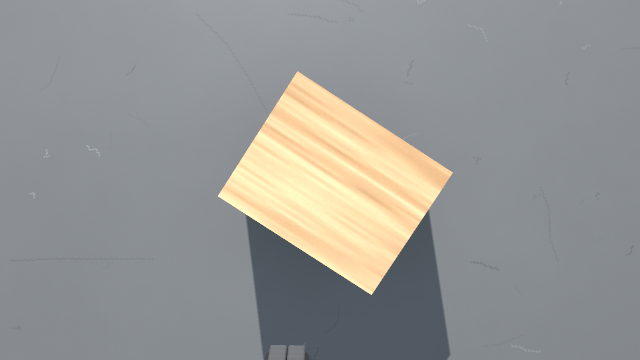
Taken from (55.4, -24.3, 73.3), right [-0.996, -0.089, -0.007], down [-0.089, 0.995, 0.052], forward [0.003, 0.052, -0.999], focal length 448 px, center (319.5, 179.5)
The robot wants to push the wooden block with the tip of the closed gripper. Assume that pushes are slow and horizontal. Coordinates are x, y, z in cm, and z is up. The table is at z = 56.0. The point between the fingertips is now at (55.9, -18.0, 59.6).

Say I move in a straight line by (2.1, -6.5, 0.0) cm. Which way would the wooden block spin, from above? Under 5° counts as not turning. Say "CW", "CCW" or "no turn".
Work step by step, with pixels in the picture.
The push goes from (288, 357) to (237, 145).
In the picture, it goes mostly up.
The center of mass is at (333, 180).
The push's line passes left of the center of mass.
Pushing up, left of the center of mass, turns it clockwise.
Answer: CW
